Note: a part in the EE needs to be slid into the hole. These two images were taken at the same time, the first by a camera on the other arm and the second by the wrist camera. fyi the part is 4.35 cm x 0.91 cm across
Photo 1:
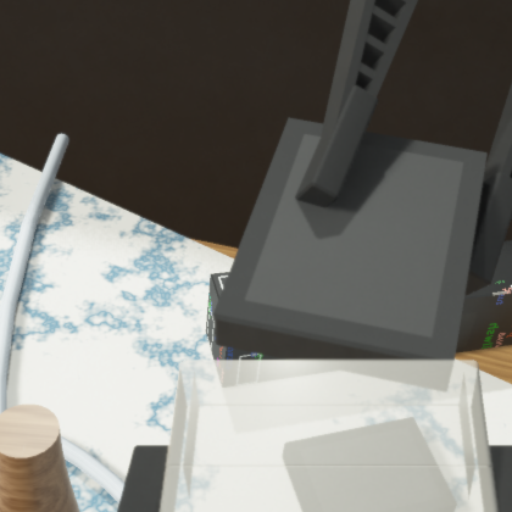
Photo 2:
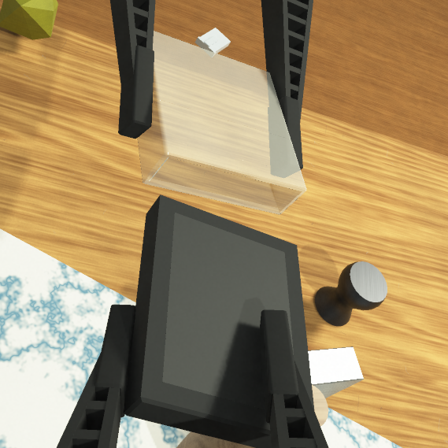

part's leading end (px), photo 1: x=330, y=355
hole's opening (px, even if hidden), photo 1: x=329, y=384
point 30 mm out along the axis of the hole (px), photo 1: x=329, y=253
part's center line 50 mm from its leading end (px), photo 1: x=379, y=170
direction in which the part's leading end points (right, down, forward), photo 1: [-0.21, 0.71, -0.67]
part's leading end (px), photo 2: x=223, y=228
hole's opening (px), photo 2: x=228, y=187
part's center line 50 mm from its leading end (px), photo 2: x=223, y=399
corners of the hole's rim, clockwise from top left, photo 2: x=169, y=159, x=297, y=192, x=278, y=210, x=152, y=181
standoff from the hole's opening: 10.4 mm
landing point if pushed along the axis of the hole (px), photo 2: x=216, y=198
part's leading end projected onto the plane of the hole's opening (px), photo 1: x=330, y=404
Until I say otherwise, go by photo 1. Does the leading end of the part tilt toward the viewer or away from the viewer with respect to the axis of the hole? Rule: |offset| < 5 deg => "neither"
neither
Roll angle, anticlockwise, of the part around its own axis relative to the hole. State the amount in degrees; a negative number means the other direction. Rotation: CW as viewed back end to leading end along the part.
2.7
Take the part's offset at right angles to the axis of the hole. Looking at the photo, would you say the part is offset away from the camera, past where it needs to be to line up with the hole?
Yes
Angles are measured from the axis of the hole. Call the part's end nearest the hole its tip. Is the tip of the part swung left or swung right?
It's swung left.
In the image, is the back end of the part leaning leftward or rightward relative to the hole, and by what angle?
Rightward, 12.3°
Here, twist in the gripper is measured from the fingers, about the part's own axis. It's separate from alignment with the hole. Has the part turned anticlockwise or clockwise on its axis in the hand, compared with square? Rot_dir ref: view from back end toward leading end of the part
clockwise
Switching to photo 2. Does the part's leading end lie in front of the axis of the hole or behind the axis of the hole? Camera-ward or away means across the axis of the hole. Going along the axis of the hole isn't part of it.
behind
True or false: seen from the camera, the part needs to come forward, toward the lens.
True
